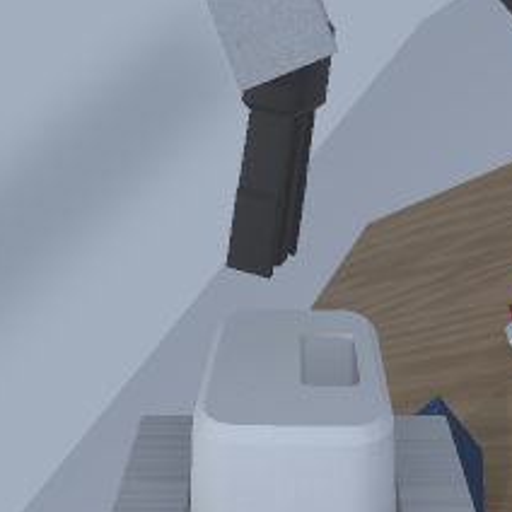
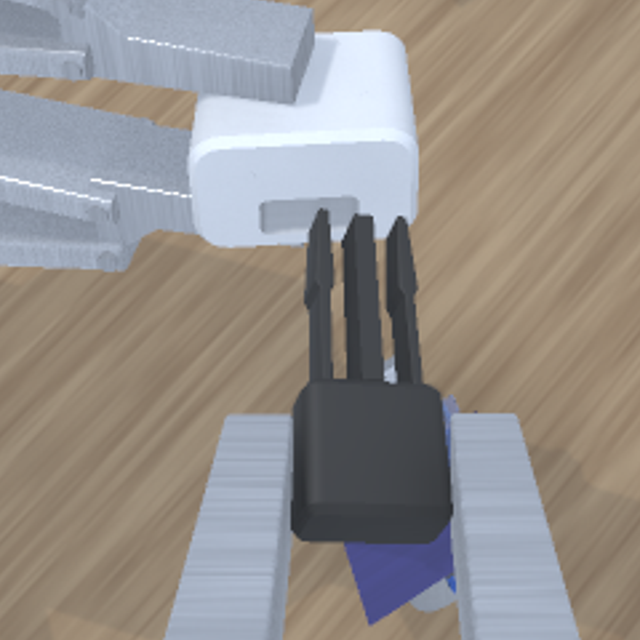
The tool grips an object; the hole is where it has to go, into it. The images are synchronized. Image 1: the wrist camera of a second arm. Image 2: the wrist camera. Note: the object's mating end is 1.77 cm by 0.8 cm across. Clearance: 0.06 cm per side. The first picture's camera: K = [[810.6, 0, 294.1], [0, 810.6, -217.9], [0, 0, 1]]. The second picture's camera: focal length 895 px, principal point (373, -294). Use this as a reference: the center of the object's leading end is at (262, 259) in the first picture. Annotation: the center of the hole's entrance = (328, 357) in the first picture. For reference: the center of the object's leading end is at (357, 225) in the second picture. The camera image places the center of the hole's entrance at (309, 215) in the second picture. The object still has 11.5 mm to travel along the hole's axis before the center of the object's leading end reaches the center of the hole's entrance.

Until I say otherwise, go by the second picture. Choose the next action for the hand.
Tilt the object's rear end 8.3 degrees toward the viewer, pivoting on its tip. Roll it 16.0 degrees anticlockwise, as seen from its rear end. Shift the object 8.7 mm to the left and 11.5 mm away from the viewer. Then slide it straight in.
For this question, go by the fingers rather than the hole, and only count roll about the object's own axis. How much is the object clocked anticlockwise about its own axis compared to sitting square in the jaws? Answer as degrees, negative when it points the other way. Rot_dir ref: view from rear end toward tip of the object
-16.4
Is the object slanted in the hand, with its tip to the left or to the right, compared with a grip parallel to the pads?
Left
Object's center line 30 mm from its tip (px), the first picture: (288, 81)
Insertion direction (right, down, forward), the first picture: [0.00, 0.97, -0.24]
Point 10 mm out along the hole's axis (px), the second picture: (309, 265)
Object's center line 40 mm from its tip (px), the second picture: (373, 517)
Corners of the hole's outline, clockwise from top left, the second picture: (258, 201), (358, 195), (358, 229), (261, 235)
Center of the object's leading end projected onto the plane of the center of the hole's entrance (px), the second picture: (354, 169)
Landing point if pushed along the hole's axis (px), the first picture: (261, 333)
